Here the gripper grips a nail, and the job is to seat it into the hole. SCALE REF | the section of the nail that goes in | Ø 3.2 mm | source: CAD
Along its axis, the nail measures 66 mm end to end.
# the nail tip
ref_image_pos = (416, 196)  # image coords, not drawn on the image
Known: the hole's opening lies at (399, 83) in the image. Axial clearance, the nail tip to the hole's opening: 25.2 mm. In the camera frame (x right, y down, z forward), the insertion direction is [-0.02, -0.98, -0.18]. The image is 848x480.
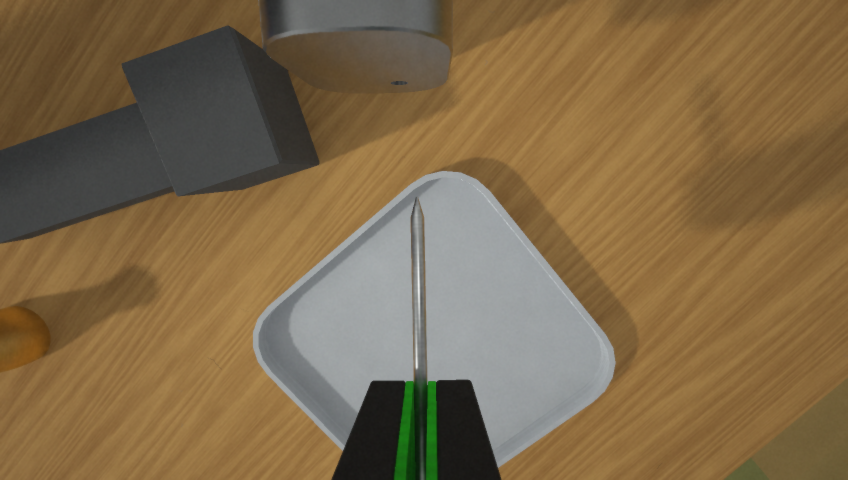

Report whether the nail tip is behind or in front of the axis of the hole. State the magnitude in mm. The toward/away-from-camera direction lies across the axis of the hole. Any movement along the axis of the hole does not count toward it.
In front, 2.4 mm
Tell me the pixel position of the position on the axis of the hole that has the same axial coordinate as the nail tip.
(403, 196)
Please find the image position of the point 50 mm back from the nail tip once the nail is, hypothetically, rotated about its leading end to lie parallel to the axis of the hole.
(422, 394)
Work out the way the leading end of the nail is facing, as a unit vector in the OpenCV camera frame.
[-0.02, -1.00, 0.01]
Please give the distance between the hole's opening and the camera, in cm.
9.0 cm
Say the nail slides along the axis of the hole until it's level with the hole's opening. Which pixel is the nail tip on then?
(413, 80)
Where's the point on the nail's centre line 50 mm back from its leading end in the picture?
(421, 416)
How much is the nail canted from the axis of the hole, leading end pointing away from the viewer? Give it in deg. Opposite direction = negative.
+11
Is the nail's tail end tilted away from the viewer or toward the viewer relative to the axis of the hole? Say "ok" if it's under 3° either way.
Toward
